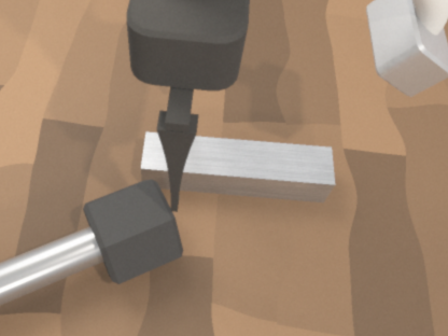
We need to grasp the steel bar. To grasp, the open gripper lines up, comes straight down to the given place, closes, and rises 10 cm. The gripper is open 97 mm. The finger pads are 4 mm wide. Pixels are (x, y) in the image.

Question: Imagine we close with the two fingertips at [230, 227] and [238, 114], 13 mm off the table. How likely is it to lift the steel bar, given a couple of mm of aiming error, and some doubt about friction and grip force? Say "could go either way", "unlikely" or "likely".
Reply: likely
